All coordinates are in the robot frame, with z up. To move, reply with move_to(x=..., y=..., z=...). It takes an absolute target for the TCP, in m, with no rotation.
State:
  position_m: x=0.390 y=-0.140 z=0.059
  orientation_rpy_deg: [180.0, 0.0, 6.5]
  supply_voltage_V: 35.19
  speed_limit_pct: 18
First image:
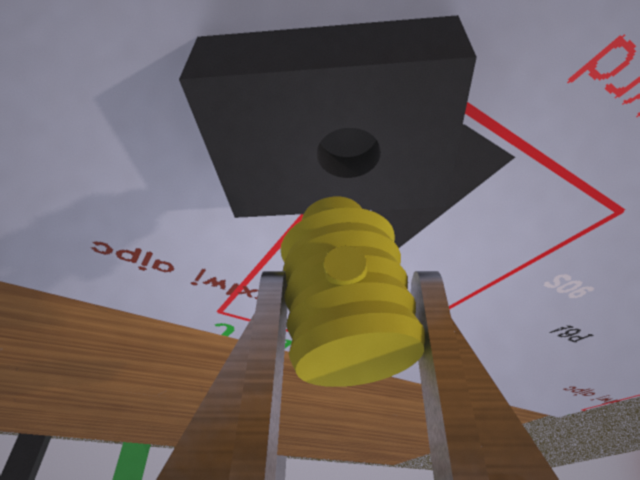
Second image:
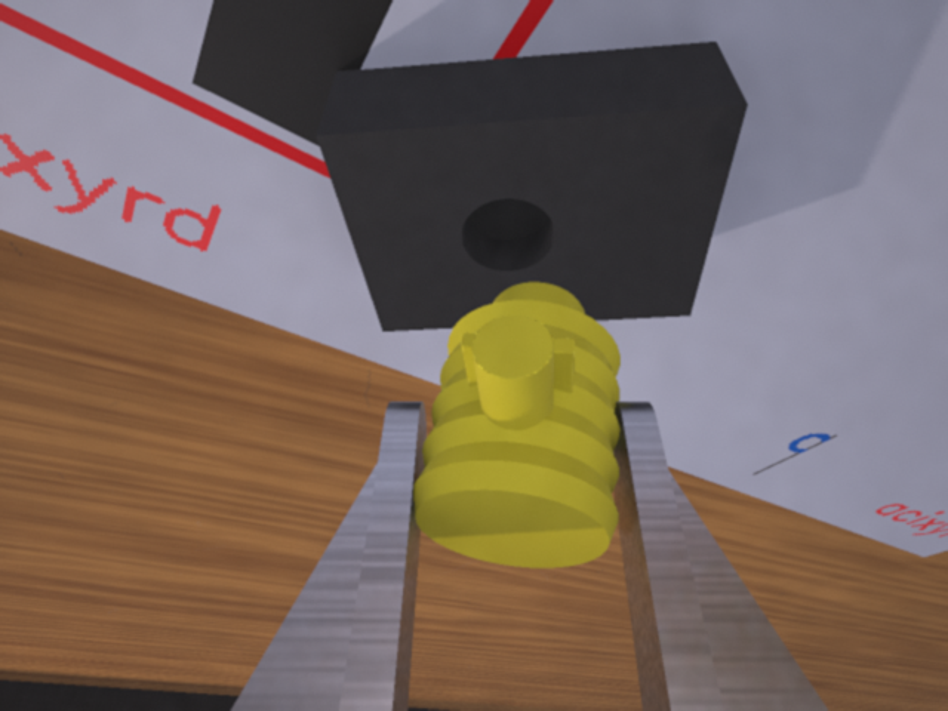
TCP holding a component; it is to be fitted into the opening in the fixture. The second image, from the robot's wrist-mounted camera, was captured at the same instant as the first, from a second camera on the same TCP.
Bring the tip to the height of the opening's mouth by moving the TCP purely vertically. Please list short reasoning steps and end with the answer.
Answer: Now at x=0.390 y=-0.140 z=0.059
Move by x=0.000 y=0.000 z=-0.021
x: 0.390 + 0.000 = 0.390
y: -0.140 + 0.000 = -0.140
z: 0.059 - 0.021 = 0.038
=> move_to(x=0.390, y=-0.140, z=0.038)

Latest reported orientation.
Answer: [180.0, 0.0, 6.5]
